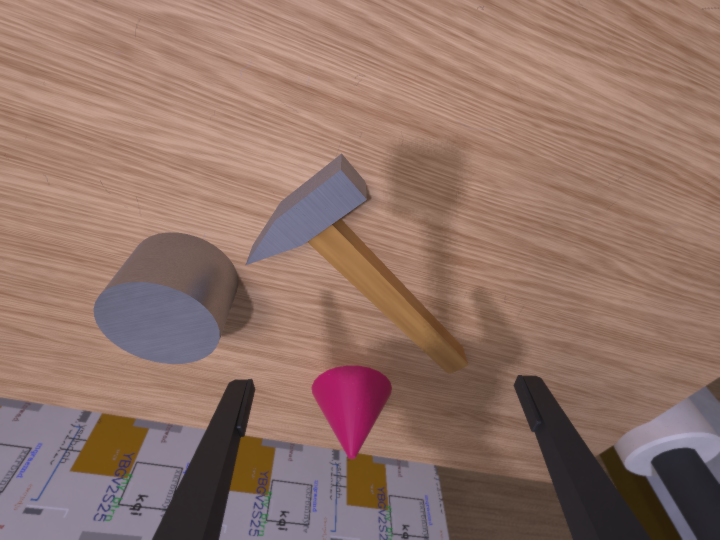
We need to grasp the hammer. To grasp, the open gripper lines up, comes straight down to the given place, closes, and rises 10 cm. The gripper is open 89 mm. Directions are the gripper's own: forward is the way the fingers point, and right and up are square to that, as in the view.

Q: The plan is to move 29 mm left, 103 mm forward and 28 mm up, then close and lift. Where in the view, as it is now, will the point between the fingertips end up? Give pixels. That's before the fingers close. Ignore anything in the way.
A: [315, 175]

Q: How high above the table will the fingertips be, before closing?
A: 16 mm

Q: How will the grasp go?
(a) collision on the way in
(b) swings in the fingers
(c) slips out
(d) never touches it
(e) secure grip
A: c
